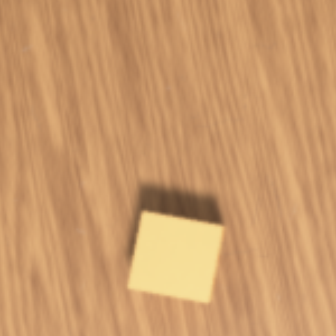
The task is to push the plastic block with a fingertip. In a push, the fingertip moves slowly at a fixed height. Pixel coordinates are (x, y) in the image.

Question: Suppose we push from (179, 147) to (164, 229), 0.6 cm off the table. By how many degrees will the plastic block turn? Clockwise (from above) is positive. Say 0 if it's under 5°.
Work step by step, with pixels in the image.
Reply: In the image, it goes mostly down.
The center of mass is at (178, 256).
The push's line passes left of the center of mass.
Pushing down, left of the center of mass, turns it counterclockwise.
Answer: -23
